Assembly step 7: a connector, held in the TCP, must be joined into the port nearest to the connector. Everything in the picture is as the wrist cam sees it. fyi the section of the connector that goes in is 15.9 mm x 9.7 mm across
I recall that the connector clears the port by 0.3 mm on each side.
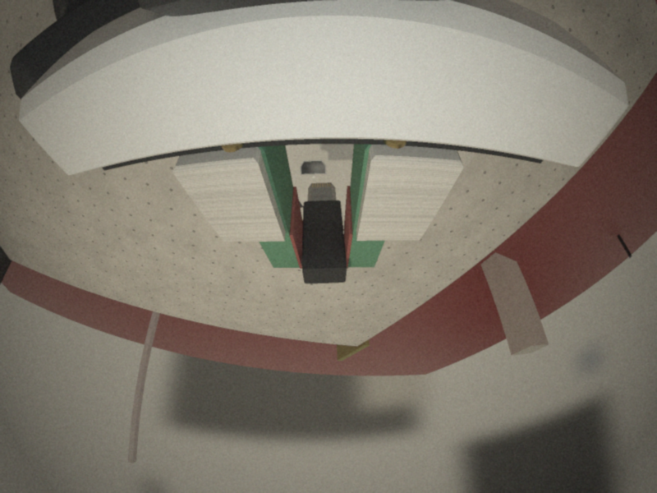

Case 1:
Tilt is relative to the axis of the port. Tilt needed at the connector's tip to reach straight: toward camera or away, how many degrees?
Away, 3°

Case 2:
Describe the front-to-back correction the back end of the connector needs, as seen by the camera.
Leaning toward the camera

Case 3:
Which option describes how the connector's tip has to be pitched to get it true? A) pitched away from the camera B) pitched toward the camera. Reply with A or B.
A

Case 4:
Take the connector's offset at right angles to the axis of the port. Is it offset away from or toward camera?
Toward

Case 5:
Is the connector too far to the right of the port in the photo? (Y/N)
Y

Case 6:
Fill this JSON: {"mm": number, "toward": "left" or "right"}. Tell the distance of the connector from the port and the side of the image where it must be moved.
{"mm": 5.3, "toward": "left"}

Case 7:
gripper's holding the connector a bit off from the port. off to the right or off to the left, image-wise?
to the right
